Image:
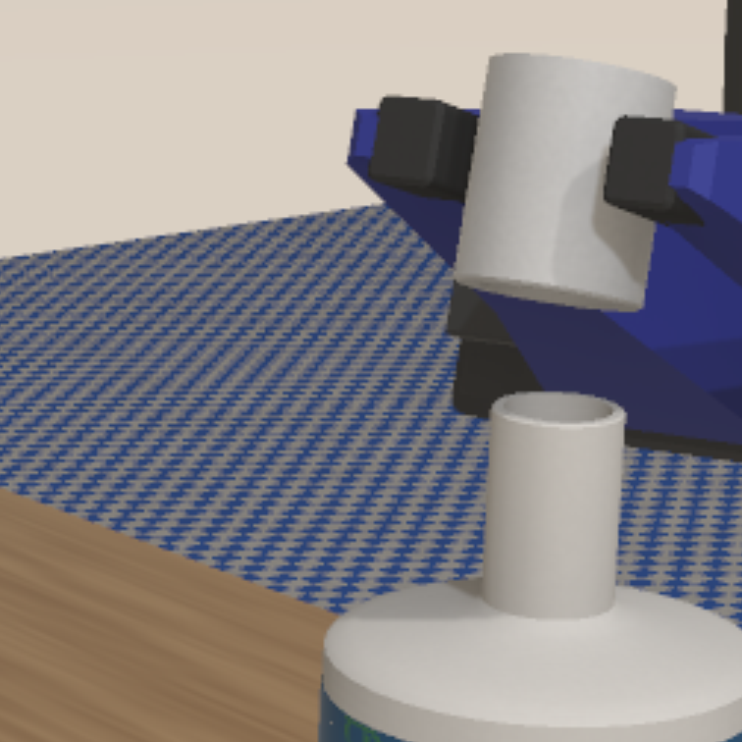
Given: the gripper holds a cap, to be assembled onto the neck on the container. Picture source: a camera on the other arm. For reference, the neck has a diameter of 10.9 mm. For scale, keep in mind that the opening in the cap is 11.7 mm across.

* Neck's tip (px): (558, 407)
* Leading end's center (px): (547, 295)
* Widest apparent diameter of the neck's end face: 134 px
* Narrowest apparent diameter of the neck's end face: 33 px
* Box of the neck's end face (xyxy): [491, 391, 625, 425]
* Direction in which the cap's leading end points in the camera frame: [-0.16, 0.98, -0.13]
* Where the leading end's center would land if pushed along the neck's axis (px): (541, 397)
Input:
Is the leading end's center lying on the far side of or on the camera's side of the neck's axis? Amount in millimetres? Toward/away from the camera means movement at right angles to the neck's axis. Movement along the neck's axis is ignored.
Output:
Far side, 3 mm
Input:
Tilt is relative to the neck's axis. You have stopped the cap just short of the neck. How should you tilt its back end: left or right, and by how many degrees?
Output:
Left, 6°
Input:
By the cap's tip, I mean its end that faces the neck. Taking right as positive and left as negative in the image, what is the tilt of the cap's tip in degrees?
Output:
-6°
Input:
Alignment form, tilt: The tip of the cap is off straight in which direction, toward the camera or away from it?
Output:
The tip is off straight by 17° toward the camera.
